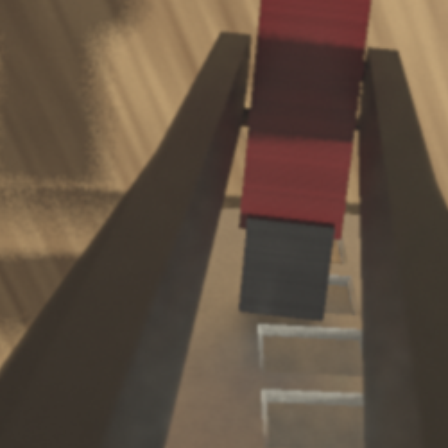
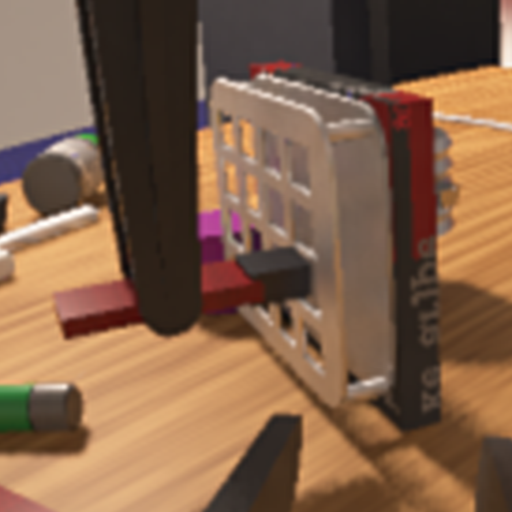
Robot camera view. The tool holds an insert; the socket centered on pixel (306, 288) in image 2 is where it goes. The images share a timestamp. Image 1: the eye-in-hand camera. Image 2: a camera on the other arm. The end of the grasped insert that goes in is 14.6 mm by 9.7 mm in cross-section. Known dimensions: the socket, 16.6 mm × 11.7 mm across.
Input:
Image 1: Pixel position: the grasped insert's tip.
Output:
[282, 301]
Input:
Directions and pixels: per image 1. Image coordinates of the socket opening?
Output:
[306, 292]
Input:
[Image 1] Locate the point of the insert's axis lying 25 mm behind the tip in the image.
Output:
[296, 170]
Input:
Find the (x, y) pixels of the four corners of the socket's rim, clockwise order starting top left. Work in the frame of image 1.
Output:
[259, 273], [347, 278], [355, 312], [261, 307]
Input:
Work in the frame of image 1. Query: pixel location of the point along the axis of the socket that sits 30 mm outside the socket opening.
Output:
[323, 138]
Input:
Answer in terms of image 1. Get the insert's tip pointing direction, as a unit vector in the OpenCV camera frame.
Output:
[-0.10, 0.95, 0.28]
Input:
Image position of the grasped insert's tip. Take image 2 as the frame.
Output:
[303, 270]
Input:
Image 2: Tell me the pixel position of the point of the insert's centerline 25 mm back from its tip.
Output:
[216, 285]
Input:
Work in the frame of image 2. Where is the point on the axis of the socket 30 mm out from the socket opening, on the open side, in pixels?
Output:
[204, 309]
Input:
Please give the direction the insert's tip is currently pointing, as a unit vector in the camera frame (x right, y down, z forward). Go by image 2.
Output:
[0.91, -0.21, 0.36]
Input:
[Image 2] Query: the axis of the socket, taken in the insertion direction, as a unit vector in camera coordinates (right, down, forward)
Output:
[0.91, -0.23, 0.36]
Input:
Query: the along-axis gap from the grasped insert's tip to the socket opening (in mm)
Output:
2.2
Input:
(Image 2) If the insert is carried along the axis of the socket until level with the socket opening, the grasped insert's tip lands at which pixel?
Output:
[310, 269]
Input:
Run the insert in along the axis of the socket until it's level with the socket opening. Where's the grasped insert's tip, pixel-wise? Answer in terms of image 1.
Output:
[281, 312]
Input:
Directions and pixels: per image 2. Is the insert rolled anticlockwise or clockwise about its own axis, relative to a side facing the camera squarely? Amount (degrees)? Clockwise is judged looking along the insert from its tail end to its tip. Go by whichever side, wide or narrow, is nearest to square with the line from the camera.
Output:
Can't tell exactly from this view: somewhere between 55° clockwise and 21° clockwise. A closer look or another angle would help.
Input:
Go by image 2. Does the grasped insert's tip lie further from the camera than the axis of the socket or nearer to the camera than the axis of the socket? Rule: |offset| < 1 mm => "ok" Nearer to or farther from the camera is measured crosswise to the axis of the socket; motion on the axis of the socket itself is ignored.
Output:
Nearer
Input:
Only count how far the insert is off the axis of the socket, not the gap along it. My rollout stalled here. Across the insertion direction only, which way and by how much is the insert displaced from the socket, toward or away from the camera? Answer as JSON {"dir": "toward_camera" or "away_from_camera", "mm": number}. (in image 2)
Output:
{"dir": "toward_camera", "mm": 7.1}
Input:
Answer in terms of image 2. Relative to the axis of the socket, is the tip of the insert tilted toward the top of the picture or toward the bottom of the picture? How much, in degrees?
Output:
1° down
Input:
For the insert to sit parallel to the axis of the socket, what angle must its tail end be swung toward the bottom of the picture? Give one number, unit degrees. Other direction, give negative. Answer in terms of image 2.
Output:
+1
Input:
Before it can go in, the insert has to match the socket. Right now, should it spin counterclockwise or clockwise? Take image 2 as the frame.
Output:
counterclockwise
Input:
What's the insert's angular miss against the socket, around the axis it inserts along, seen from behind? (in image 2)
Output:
6 degrees clockwise
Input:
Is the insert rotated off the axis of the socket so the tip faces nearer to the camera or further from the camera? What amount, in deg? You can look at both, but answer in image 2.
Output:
0°
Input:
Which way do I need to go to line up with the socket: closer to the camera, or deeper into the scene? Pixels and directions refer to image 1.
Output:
Deeper into the scene.
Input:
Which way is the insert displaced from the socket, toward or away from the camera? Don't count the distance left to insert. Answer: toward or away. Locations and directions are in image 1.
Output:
toward
